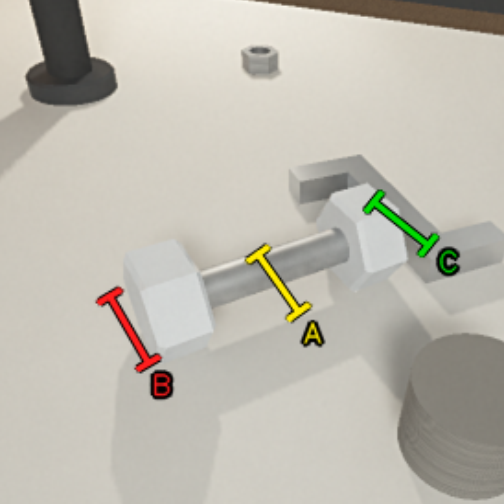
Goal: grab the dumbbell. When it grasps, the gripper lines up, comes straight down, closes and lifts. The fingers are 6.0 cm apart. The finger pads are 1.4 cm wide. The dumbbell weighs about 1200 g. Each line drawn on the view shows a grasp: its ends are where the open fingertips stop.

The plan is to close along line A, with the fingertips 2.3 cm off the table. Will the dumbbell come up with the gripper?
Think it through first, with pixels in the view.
Open fingertips: (258, 254) and (298, 311)
Way in: clear.
The fingers overlap it by 1.8 cm from their tips.
Width at the pads: 2.4 cm
Once gripped, the pads press on it head-on.
Weight: about 1200 g
Center of mass: (271, 267), 0.1 cm horizontally from the middle of where it's gripped
The pads can hold that.
Answer: Yes.
